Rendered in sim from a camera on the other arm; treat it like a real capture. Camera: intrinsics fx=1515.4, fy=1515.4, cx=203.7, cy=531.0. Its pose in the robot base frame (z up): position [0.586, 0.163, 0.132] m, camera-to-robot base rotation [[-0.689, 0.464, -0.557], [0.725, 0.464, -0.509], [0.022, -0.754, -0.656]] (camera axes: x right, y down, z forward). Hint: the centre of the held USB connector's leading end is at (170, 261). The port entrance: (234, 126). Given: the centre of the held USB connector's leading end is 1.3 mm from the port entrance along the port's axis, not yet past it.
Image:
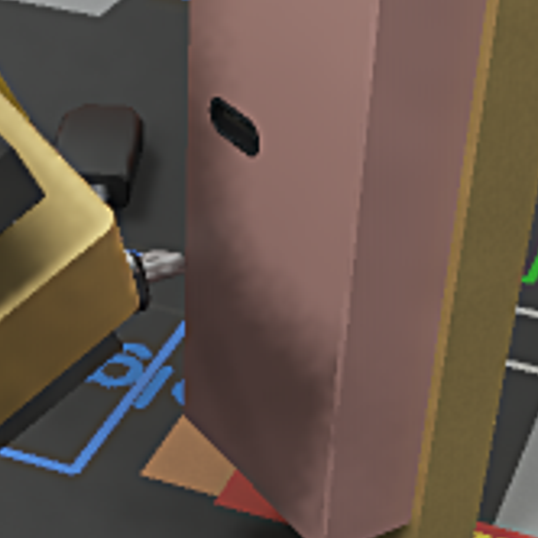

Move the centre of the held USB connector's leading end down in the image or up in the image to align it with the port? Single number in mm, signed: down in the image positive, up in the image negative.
-12.6
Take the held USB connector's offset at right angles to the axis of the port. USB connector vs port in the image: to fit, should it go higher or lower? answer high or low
high
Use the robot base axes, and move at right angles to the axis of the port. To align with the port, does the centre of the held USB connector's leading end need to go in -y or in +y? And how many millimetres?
10.6 mm +y
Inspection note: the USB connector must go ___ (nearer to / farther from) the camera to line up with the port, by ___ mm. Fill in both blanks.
Nearer to, 21.1 mm
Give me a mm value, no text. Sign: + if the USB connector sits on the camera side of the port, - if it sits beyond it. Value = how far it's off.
-21.1
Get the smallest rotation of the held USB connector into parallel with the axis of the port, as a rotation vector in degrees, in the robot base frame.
[0, 0, 0]
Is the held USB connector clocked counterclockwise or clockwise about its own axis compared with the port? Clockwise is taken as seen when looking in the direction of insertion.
counterclockwise
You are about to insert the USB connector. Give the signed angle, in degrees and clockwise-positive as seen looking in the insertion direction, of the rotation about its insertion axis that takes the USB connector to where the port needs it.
+24°
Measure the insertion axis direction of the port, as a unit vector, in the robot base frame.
[-0.97, 0.26, 0.00]
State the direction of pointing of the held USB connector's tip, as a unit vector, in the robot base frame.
[-0.97, 0.26, 0.00]
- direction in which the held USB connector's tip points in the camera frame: [0.85, -0.33, 0.40]
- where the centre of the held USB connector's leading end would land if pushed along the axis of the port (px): (179, 258)
